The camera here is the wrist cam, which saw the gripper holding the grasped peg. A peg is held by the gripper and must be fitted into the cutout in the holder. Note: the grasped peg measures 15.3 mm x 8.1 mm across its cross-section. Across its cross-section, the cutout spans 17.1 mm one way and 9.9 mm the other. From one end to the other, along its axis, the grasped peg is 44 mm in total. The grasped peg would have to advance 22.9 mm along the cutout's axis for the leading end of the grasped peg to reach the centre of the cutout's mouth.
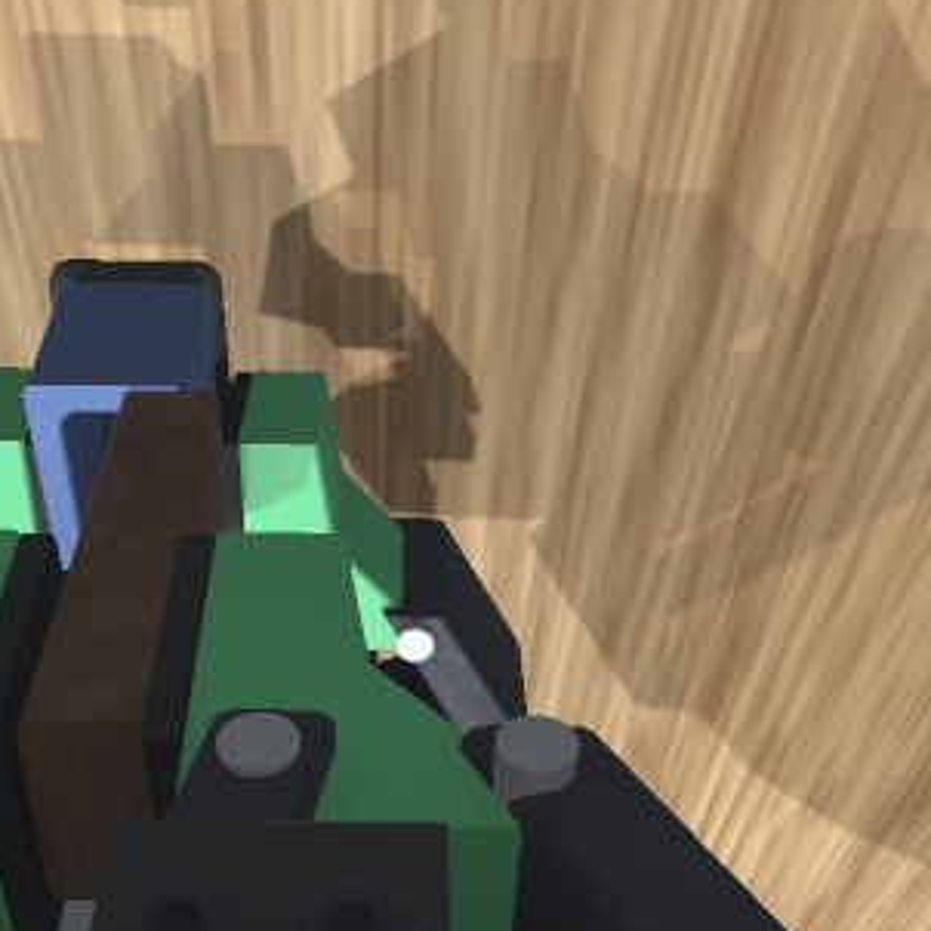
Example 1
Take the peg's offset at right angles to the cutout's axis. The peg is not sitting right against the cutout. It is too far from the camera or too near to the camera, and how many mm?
Too near to the camera, by 20 mm.

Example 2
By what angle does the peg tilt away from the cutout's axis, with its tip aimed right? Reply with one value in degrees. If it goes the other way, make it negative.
1

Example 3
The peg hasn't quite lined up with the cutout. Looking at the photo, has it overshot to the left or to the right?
It has overshot to the right.

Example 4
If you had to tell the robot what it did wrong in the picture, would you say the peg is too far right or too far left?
I'd say it's too far right.

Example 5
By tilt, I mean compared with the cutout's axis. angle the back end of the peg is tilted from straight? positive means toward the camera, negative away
+5°

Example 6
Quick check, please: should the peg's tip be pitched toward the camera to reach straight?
Yes

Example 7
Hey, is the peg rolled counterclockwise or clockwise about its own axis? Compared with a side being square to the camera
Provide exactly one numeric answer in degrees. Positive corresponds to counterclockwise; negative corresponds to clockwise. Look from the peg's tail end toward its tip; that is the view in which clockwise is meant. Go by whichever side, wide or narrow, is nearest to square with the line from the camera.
17
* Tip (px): (178, 471)
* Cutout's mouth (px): (118, 483)
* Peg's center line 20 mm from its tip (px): (147, 602)
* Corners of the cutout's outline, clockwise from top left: (58, 413), (155, 414), (173, 548), (83, 547)
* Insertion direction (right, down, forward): [0.00, -0.71, 0.70]
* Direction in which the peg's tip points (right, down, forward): [-0.01, -0.65, 0.76]
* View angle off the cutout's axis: 36 deg
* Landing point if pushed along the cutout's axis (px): (205, 337)
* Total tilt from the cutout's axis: 5 deg
